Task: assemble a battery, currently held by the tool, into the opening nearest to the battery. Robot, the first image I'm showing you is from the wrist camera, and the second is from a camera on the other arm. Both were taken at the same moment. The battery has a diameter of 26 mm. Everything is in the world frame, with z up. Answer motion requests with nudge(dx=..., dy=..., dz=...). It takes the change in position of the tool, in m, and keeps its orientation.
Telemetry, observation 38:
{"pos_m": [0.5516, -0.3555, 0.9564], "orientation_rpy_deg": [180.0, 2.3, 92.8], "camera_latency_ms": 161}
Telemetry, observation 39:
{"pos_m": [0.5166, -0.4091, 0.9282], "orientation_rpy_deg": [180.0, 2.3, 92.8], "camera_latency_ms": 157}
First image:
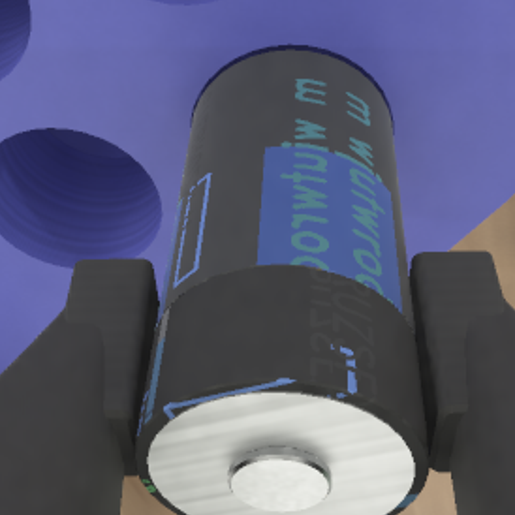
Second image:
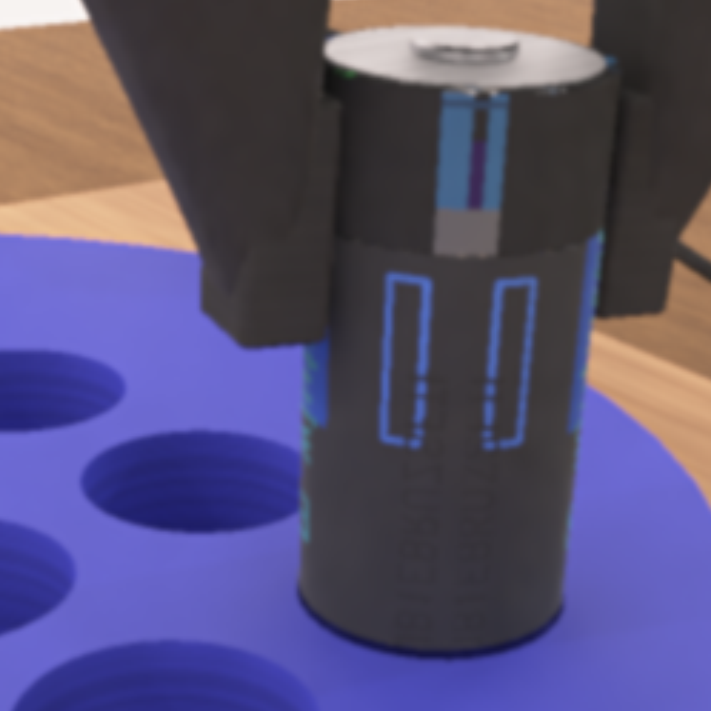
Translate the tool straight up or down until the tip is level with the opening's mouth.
nudge(dx=0.0000, dy=0.0000, dz=-0.0005)
